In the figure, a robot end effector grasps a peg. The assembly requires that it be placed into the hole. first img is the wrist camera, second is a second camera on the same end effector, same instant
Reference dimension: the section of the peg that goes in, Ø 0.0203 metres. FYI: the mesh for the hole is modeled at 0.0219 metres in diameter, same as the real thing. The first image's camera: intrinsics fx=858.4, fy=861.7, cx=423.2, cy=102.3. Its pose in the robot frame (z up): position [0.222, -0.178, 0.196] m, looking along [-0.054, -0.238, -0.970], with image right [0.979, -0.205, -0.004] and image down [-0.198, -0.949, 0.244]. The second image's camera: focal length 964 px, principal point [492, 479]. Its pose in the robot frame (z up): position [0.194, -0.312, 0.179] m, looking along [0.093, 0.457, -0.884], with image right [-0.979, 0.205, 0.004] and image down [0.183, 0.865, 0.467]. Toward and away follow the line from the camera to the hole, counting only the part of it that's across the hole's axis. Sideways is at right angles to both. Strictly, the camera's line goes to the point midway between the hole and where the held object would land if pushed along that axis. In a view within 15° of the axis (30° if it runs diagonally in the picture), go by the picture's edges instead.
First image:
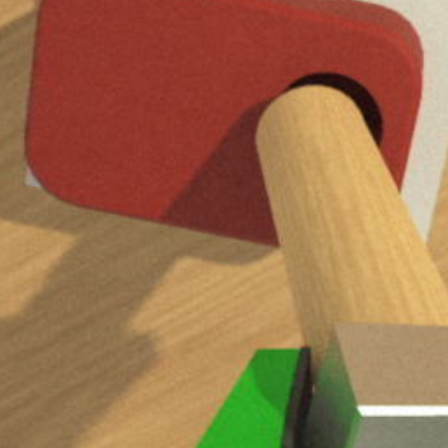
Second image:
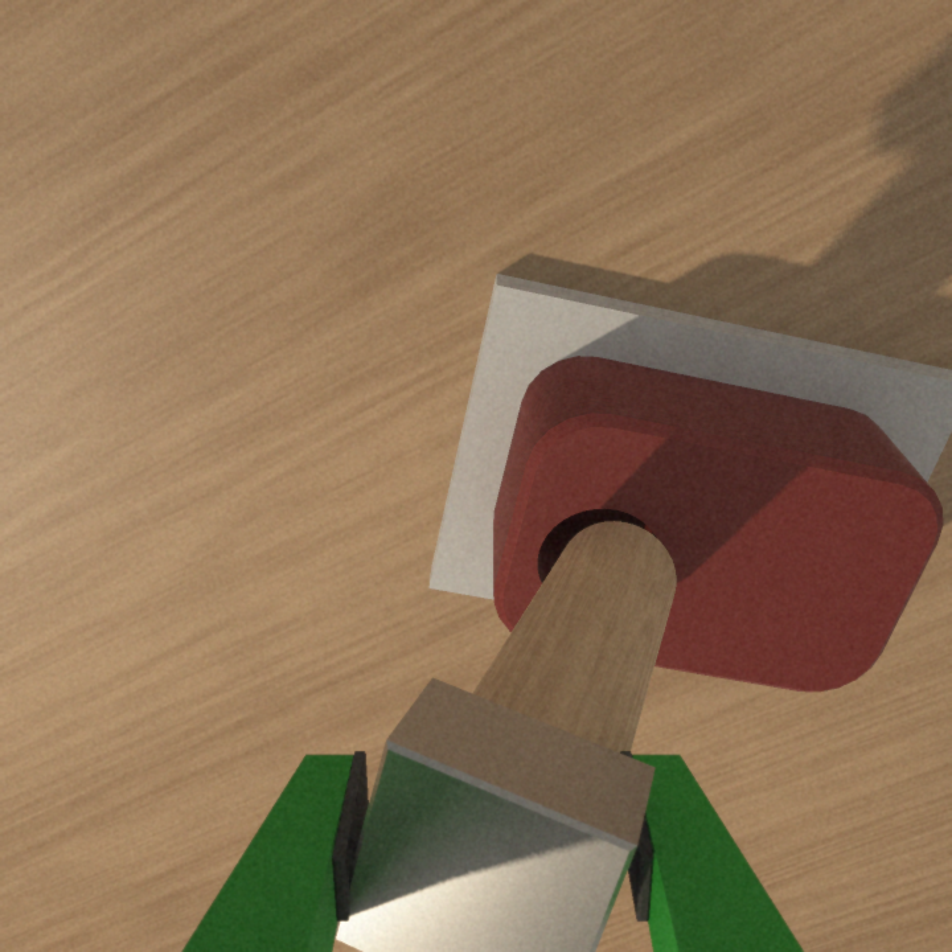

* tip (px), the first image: [310, 135]
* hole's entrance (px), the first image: [326, 127]
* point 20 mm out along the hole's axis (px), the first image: [313, 159]
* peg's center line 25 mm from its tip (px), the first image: [335, 205]
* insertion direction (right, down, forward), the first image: [0.00, -0.24, 0.97]
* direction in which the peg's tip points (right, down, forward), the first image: [-0.28, -0.42, 0.86]
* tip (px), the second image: [616, 577]
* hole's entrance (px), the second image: [599, 562]
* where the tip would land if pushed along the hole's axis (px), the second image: [613, 561]
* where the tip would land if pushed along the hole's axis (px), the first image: [314, 128]
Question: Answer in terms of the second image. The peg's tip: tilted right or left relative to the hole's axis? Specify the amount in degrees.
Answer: right, 13°
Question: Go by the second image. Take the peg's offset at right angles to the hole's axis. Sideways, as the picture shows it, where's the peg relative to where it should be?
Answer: Too far right
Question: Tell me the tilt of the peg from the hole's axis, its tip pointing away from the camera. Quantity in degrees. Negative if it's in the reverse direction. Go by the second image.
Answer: 15
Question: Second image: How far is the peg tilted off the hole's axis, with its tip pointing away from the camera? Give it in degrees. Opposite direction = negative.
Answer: 15
